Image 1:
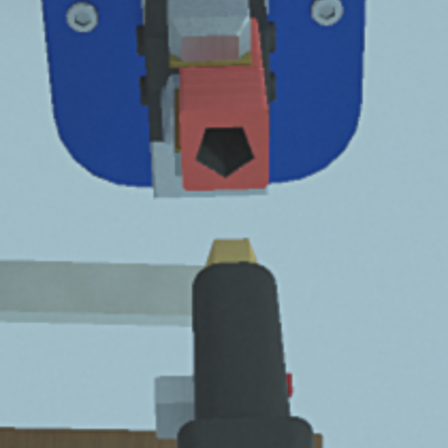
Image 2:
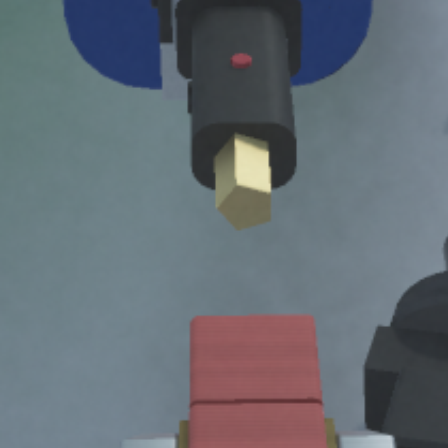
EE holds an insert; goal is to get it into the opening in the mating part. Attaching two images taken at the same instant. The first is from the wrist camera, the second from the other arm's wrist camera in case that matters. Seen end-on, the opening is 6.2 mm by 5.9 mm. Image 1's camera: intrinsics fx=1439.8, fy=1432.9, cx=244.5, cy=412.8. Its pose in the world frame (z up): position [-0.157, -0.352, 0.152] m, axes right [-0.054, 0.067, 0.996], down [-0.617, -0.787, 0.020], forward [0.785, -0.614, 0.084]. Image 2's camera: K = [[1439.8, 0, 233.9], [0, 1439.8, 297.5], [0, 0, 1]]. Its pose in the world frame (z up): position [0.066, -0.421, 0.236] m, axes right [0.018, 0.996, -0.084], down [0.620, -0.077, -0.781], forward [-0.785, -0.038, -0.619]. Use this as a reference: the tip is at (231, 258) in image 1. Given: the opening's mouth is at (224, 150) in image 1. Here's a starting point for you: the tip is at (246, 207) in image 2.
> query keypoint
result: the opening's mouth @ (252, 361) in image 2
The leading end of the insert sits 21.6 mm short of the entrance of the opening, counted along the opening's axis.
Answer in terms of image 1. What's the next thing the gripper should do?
It's lined up and straight, so guide it straight in.
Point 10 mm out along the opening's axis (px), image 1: (227, 197)
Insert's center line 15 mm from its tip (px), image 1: (237, 350)
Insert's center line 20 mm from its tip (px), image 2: (241, 97)
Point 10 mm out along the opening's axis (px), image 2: (249, 284)
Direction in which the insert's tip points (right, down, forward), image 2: [0.02, 0.61, -0.79]
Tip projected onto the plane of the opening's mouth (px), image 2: (252, 361)
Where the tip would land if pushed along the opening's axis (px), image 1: (224, 150)
